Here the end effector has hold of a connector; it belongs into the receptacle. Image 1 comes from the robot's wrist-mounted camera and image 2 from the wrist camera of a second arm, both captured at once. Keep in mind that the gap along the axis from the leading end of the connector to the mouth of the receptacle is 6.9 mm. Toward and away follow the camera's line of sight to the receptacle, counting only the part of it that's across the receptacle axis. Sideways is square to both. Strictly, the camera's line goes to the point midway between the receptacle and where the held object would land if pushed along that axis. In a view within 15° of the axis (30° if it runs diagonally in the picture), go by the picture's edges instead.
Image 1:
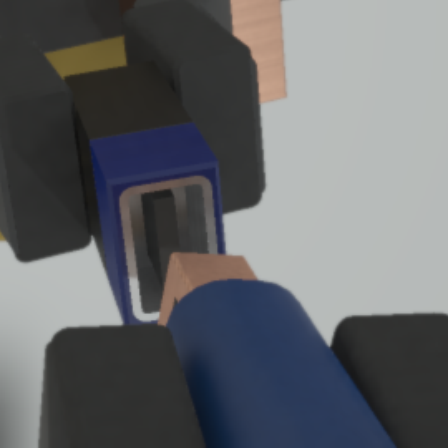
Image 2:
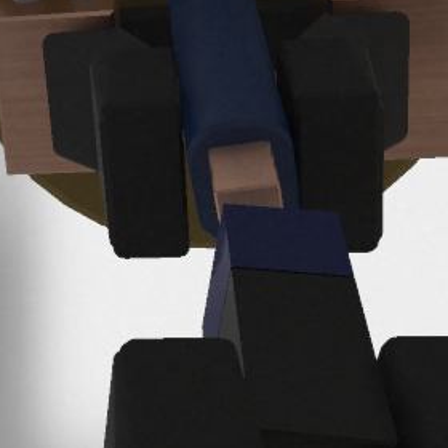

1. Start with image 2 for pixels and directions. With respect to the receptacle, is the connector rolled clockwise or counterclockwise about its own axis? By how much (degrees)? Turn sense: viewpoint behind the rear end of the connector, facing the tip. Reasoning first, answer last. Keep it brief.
Across its tip, its midline runs from [222, 238] to [286, 230]
Matched to the receptacle, that would run from [222, 232] to [286, 236]
So it's rolled about 15° clockwise
Final answer: 15° clockwise
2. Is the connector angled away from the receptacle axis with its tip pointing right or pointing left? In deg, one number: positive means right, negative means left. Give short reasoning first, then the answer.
Tip at [254, 234]
30 mm back along its center line: [222, 68]
If it were straight, that would be at [227, 68]
The difference has a component of 4.9 px left
At about 8.12 px/mm, that's 4.9 / 8.12 = 0.6 mm
Its rear end leans asin(0.6 / 30) = 1° that way, so its tip points right
Final answer: 1
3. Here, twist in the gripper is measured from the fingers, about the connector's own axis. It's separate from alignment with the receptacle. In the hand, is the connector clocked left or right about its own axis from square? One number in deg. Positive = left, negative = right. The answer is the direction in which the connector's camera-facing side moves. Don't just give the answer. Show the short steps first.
Across its tip, its midline runs from [222, 238] to [286, 230]
Square in the fingers, that would run from [221, 236] to [286, 233]
So it's rolled about 6° left
Final answer: 6
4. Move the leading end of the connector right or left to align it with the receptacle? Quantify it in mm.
0.6 mm right
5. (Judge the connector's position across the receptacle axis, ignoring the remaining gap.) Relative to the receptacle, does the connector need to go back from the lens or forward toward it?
Forward toward the lens, 2.0 mm.
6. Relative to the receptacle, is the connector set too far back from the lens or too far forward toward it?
Too far back from the lens, 2.0 mm.
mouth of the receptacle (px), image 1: [171, 250]
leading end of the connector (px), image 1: [194, 315]
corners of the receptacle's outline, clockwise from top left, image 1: [127, 195], [202, 182], [213, 302], [142, 314]
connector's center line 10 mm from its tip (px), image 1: [234, 395]
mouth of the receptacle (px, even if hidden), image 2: [265, 269]
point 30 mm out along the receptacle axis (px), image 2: [235, 85]
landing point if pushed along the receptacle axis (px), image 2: [262, 285]
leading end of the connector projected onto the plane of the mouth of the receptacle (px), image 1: [174, 269]
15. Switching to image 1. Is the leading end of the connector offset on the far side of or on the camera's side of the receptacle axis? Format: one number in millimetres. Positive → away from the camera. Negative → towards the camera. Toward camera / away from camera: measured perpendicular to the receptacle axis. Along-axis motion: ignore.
2.0
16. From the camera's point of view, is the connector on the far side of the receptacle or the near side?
The far side
